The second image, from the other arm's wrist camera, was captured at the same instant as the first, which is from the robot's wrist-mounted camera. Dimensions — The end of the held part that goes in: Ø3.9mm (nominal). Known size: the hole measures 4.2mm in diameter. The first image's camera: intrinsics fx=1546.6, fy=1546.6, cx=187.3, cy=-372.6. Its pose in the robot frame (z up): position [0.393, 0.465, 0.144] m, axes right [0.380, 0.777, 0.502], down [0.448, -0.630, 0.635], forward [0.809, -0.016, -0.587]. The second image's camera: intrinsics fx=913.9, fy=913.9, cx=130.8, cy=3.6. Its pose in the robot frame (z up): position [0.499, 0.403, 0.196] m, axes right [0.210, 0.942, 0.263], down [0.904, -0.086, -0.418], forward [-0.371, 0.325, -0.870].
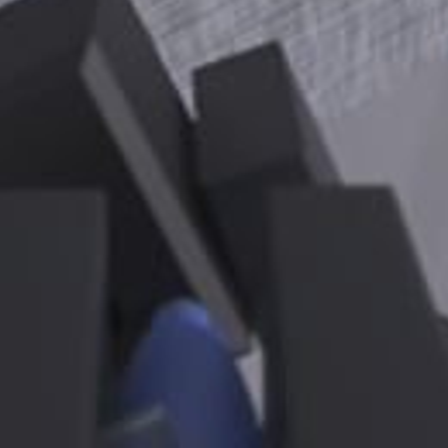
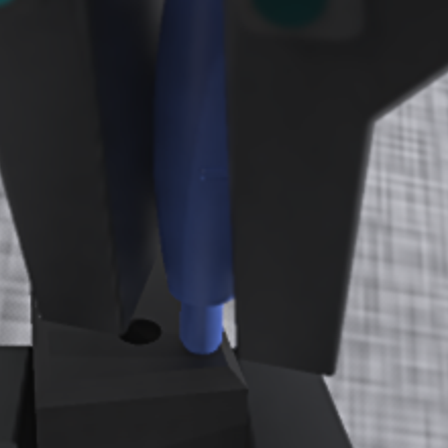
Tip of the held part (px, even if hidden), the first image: (180,323)
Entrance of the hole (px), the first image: (90,319)
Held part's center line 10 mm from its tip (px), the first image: (184,401)
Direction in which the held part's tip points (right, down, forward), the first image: [-0.02, -0.03, 1.00]
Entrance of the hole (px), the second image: (139,331)
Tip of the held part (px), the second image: (200,343)
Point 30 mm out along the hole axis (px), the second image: (138,24)
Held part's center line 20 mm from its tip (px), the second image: (207,140)
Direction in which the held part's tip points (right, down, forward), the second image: [-0.01, 0.97, 0.24]
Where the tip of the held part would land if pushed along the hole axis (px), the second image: (200,345)
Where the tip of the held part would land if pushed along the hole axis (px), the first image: (180,322)
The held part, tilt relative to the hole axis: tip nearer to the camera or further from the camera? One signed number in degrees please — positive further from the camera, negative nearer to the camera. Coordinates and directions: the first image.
0.6
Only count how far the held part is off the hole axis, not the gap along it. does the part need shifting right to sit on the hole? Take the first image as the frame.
no
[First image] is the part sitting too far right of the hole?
yes
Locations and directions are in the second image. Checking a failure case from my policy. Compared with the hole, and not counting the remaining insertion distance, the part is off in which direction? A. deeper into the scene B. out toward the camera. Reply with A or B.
B
